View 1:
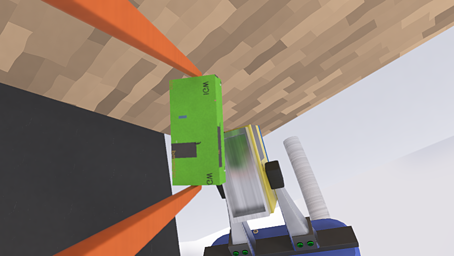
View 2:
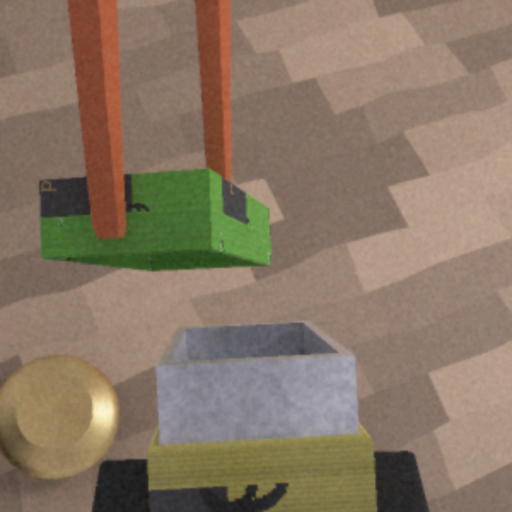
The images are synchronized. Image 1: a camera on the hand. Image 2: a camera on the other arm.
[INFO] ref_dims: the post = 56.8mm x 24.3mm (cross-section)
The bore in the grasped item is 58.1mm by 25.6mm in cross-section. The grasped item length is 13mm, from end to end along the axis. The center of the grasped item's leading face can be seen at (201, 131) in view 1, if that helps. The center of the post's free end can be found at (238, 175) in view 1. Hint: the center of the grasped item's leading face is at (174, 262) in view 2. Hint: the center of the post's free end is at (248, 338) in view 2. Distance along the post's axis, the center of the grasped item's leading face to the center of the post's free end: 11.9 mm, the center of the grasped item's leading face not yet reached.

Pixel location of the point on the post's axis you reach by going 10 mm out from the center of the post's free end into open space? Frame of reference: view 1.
(235, 178)

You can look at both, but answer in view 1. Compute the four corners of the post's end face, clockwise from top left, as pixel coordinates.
(209, 137), (245, 126), (269, 216), (232, 223)

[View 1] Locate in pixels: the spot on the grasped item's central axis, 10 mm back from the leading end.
(195, 130)

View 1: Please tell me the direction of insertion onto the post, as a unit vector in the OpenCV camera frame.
[0.26, 0.00, 0.97]

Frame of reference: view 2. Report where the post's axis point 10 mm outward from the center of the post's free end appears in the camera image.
(245, 273)

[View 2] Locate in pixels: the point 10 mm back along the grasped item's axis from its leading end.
(173, 210)

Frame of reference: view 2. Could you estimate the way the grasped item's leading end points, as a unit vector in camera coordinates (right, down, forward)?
[0.04, 1.00, -0.07]

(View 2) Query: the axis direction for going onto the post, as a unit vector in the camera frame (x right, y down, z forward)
[0.05, 1.00, -0.01]

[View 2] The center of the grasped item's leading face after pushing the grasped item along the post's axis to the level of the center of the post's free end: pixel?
(178, 325)

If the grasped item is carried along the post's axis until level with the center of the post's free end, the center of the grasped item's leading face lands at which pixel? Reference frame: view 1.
(208, 131)

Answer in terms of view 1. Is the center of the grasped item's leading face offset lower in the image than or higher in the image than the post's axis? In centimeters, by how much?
Higher, 3.27 cm

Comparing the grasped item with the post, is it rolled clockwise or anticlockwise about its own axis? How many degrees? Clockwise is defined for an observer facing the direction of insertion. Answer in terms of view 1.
Clockwise, 12 degrees

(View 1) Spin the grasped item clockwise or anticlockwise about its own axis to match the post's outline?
Anticlockwise

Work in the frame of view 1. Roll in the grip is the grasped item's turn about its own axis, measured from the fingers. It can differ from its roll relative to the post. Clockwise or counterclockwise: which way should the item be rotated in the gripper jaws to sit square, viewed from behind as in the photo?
Clockwise

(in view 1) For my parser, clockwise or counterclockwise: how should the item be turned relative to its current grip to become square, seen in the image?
clockwise

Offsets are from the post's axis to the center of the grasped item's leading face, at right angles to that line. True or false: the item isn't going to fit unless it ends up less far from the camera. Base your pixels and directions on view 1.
True

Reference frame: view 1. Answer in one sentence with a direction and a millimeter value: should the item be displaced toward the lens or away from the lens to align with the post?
It should be displaced 11.0 mm toward the lens.

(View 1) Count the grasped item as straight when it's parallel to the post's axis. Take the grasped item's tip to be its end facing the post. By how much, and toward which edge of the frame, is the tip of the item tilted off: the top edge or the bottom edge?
4° toward the bottom edge

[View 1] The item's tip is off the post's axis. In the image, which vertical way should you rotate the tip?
Up

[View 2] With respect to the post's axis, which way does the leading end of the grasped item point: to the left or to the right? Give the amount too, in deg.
Left, 1 degree
